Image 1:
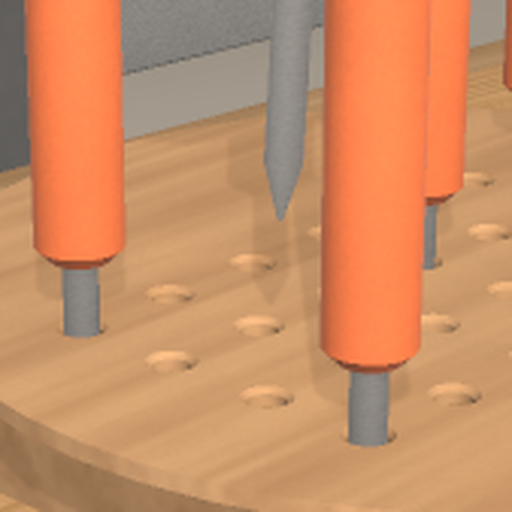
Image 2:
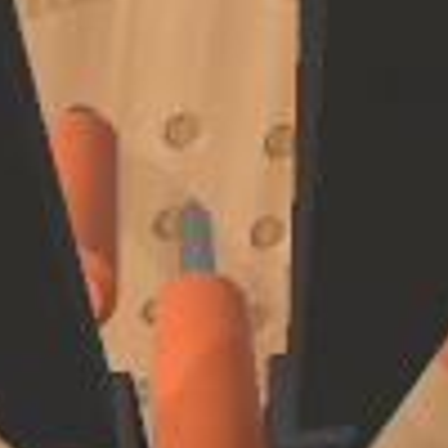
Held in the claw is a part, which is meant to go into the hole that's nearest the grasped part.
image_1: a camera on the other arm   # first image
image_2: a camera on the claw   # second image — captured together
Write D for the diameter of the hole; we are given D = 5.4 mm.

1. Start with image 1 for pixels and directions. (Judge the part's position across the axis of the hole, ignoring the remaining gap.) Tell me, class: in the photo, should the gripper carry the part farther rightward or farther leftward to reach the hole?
It should carry it farther leftward.
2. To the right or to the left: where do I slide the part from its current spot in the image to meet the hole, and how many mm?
To the left, 1.5 mm
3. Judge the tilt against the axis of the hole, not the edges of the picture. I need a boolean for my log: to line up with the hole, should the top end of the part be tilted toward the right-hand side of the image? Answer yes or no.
no
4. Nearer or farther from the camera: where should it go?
nearer
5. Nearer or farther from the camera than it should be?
farther
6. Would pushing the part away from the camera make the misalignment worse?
Yes
